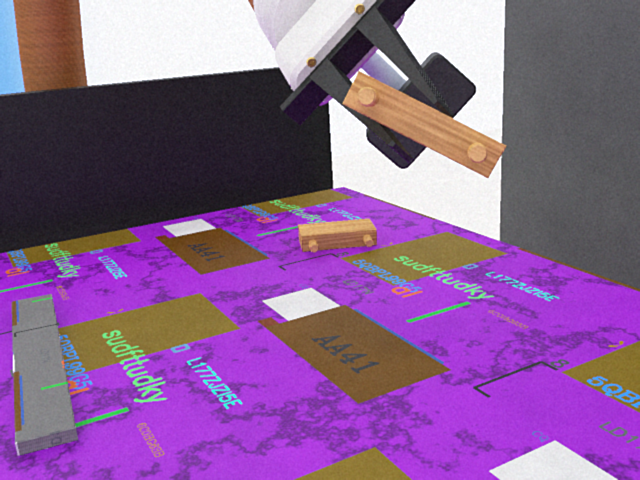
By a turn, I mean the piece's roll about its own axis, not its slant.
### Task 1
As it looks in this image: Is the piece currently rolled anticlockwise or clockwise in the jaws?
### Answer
anticlockwise

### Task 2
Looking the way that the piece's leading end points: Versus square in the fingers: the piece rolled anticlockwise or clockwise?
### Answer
clockwise

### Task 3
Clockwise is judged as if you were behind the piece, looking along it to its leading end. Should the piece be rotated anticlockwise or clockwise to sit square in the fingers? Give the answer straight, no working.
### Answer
anticlockwise
